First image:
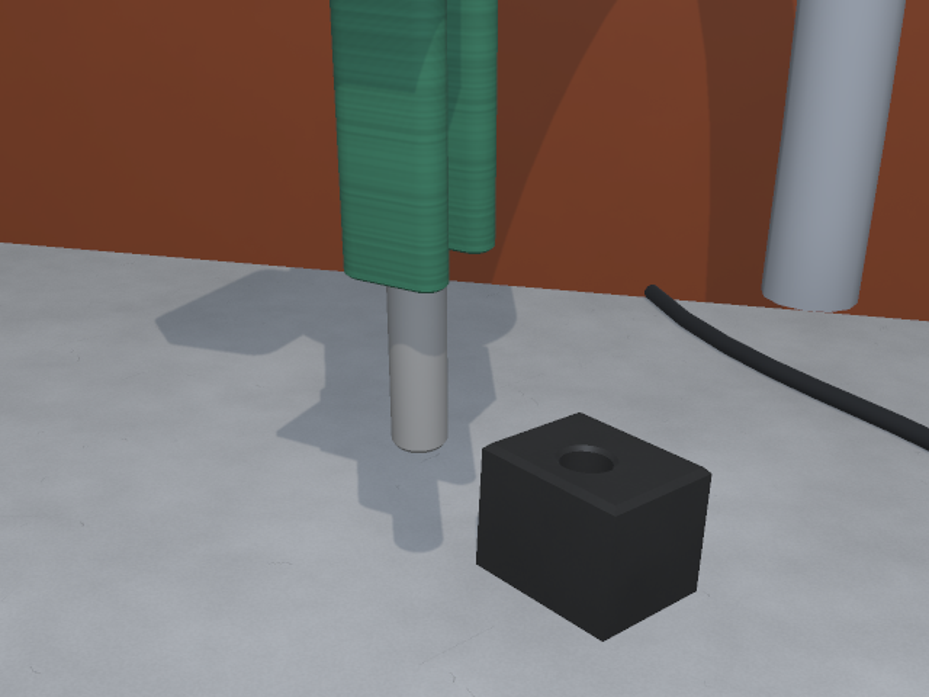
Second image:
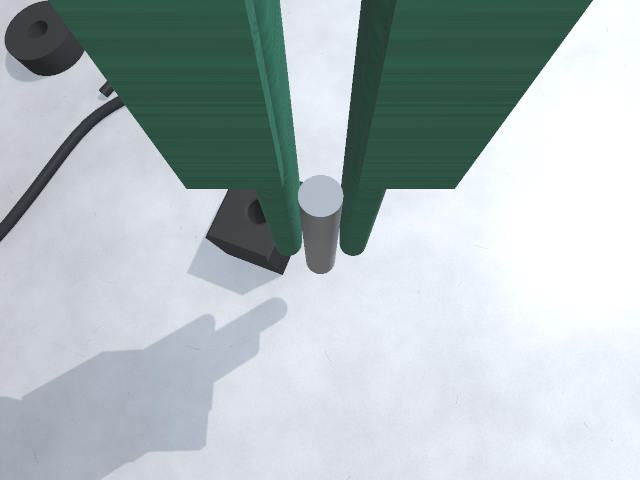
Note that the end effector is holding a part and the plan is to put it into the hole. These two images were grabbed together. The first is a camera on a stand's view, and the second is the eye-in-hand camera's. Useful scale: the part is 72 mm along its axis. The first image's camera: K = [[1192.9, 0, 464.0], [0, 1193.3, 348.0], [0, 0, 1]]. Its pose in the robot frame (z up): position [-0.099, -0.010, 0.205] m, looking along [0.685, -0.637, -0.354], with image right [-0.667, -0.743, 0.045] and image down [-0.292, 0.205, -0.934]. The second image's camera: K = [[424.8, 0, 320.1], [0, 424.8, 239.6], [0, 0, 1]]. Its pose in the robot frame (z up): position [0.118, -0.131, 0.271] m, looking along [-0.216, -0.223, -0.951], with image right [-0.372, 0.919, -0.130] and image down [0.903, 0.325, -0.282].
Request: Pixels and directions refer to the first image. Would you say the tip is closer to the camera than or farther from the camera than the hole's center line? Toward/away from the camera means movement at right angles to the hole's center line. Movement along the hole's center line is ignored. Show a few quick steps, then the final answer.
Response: The first image: tip at (419, 439), hole at (586, 458)
The second image: tip at (320, 260), hole at (259, 210)
Let g be the gap along the axis, d the offset away from the first image's camera, and s the offset to the right in the first image
s ≈ -39.1 mm
In the first image it looks 0.6 mm out along the axis: 0.9 g + 0.43 d + 0.03 s = 0.6
In the second image it looks 7.9 mm across the axis (right is positive): -0.97 d + 0.25 s = 7.9
Solving: g = 10.7 mm, d = -18.2 mm
=> closer
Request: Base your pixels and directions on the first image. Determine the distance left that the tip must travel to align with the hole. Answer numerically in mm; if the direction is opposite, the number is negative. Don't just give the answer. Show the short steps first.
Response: Tip at (419, 439), hole at (586, 458)
Gap along the axis ≈ 10.8 mm
Pushed straight in, it lands at (418, 482)
Its miss has a component of 166.3 px left
Scale that way ≈ 4.25 px/mm
Offset = 166.3 / 4.25 = 39.1 mm
=> -39.1
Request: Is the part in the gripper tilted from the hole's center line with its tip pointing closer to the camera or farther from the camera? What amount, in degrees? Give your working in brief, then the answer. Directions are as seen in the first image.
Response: Tip at (419, 439)
30 mm back along its center line: (417, 320)
If it were straight, that would be at (424, 313)
The difference has a component of 5.9 px closer to the camera
At about 1.58 px/mm, that's 5.9 / 1.58 = 3.7 mm
Its back end leans asin(3.7 / 30) = 7° that way, so its tip points farther from the camera
=> farther, 7°
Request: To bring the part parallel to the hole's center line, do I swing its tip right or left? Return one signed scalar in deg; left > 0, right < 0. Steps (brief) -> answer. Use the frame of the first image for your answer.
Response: Tip at (419, 439)
30 mm back along its center line: (417, 320)
If it were straight, that would be at (424, 313)
The difference has a component of 5.3 px left
At about 4.63 px/mm, that's 5.3 / 4.63 = 1.1 mm
Its back end leans asin(1.1 / 30) = 2° that way, so its tip points right
=> 2
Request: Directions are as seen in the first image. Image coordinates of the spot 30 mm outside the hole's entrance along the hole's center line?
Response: (597, 342)
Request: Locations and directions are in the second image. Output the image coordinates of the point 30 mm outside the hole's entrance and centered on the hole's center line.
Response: (240, 186)
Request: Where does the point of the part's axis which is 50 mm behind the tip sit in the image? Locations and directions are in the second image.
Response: (320, 222)
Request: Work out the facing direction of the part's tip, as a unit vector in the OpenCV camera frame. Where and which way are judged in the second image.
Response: [0.00, 0.30, 0.96]
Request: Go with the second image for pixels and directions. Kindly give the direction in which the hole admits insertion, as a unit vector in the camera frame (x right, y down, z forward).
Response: [0.13, 0.28, 0.95]
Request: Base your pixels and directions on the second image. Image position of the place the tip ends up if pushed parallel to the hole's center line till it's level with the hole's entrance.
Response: (323, 266)
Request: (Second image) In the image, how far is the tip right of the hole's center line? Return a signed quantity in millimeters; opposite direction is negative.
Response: 31.9
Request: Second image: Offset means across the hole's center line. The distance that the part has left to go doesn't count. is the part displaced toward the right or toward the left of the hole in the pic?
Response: toward the right
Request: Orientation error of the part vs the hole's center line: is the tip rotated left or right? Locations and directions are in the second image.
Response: left
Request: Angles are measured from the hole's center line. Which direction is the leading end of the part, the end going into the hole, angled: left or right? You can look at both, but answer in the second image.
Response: left
